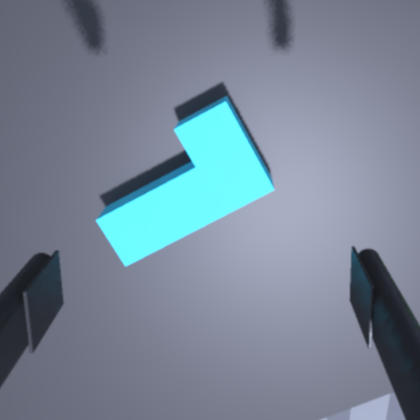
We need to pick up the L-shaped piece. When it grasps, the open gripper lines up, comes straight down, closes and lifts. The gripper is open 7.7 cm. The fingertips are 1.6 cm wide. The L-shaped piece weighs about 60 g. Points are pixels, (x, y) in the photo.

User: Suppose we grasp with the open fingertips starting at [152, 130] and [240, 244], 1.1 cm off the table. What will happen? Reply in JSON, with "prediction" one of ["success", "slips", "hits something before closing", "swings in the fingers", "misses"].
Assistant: {"prediction": "success"}
